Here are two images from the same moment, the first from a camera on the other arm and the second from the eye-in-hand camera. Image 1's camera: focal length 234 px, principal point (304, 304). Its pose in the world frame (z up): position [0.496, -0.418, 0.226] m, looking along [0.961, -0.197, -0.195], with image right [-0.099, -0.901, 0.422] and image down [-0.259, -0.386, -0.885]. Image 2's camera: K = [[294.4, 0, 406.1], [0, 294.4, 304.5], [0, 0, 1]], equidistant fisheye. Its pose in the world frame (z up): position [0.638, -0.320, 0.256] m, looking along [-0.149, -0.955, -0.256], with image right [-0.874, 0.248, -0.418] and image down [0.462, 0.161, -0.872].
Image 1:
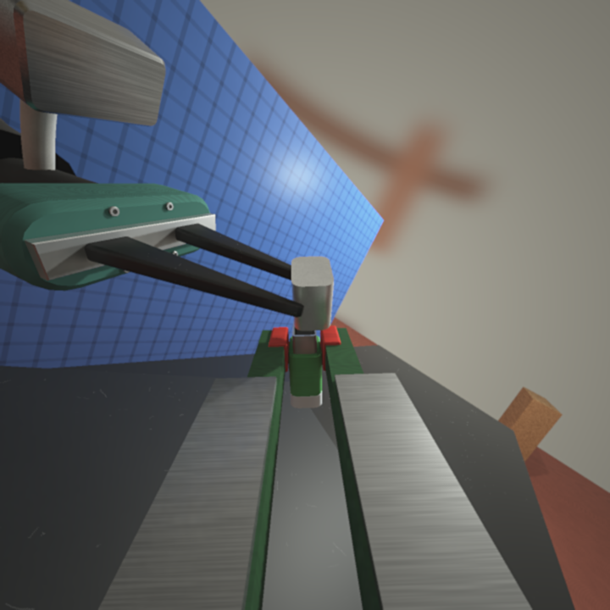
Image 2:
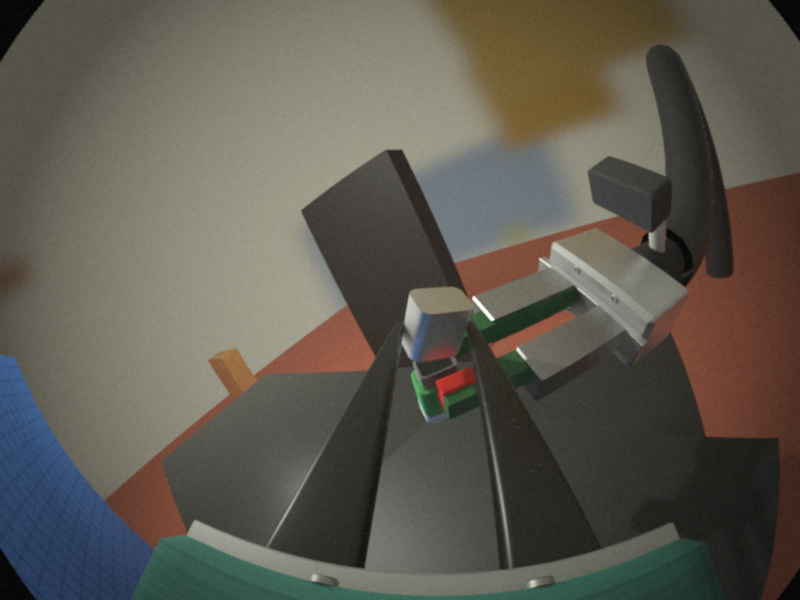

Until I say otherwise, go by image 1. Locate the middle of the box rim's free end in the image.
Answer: (304, 327)
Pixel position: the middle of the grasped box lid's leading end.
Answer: (311, 313)
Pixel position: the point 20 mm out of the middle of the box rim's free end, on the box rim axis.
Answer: (303, 293)
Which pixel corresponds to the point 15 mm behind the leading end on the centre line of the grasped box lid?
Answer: (311, 291)
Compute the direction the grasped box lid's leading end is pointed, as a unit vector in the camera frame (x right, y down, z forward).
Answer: [0.01, 0.76, 0.64]
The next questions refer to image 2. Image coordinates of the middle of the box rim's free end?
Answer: (434, 362)
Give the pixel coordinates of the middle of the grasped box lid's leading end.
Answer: (429, 346)
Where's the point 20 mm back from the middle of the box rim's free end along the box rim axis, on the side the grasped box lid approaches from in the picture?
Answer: (429, 335)
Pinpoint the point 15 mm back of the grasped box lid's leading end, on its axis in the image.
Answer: (436, 321)
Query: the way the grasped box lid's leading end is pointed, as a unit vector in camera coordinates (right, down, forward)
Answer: [-0.14, 0.82, 0.56]
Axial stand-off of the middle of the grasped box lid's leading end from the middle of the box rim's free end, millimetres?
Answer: 8.4 mm
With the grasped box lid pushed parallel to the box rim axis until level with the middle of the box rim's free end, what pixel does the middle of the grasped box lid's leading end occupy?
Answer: (432, 356)
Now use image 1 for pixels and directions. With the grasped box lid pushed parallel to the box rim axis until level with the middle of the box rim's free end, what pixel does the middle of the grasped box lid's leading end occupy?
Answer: (311, 327)
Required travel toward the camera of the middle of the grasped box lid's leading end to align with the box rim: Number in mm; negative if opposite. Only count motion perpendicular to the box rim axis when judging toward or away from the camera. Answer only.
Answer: -0.1
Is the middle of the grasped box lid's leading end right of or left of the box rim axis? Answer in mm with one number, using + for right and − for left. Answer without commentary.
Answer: +4.0
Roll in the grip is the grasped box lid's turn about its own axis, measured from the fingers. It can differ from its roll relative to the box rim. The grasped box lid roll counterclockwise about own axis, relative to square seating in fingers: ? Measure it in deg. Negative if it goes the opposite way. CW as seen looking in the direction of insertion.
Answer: +24.4
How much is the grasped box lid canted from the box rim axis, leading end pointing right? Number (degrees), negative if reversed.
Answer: -0.6
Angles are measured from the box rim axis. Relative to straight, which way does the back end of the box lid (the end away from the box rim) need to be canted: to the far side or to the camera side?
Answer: Far side
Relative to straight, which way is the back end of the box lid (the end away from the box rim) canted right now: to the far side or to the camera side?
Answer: Camera side
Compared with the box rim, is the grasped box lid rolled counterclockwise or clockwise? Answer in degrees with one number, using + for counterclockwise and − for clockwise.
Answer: +0.9
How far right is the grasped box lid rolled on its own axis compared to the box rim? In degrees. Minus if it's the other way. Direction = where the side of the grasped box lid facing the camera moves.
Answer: +0.9
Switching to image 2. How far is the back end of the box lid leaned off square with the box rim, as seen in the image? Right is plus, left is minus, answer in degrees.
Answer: 19.1°
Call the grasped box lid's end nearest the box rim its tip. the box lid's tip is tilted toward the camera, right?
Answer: yes
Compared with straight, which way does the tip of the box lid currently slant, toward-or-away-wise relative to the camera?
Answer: Toward the camera
